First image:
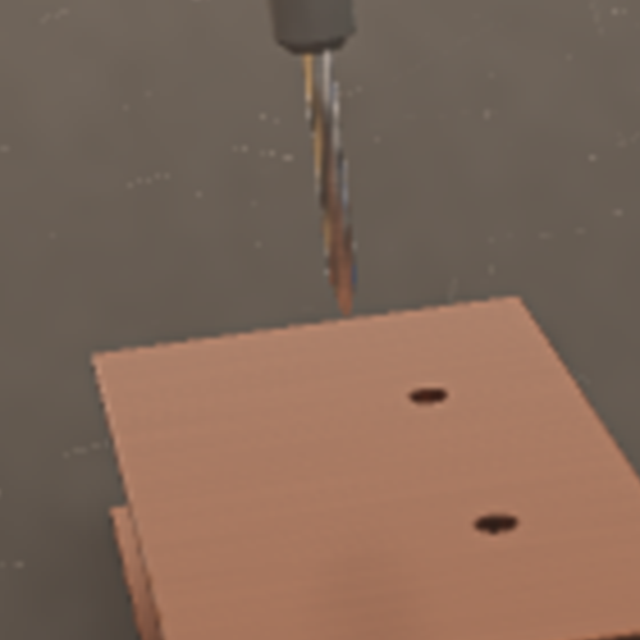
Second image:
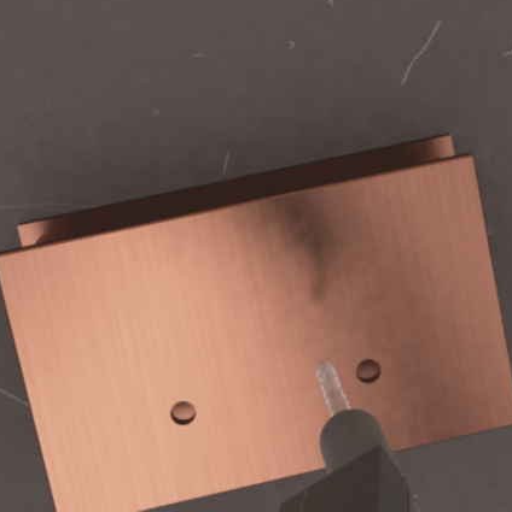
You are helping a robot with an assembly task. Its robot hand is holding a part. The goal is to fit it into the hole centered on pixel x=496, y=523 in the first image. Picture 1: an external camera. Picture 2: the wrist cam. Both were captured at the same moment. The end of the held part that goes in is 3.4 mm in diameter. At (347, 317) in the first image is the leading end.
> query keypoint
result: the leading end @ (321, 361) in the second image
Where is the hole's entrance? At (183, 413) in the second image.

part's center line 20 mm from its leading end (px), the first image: (329, 159)
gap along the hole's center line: 0.0158 m
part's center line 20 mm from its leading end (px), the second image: (336, 401)

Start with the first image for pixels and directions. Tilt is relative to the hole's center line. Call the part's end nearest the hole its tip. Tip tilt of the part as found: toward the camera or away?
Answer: As found, the tip is tilted 3° toward the camera.

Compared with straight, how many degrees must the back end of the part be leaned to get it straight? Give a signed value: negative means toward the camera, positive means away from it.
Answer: -3°
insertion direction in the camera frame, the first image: [0.09, 0.90, 0.43]
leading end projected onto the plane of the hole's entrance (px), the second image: (315, 331)
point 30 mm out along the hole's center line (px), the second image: (173, 487)

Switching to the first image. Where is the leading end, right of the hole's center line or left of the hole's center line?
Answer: left

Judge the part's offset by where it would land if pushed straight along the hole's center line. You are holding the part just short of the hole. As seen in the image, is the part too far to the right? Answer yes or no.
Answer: No
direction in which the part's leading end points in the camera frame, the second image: [-0.15, -0.08, 0.99]

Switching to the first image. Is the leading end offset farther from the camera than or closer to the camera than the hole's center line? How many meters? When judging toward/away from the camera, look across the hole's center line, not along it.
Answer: 0.0275 m farther

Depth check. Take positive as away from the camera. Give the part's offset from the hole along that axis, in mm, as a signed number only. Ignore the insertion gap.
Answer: +27.5
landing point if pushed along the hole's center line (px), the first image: (356, 435)
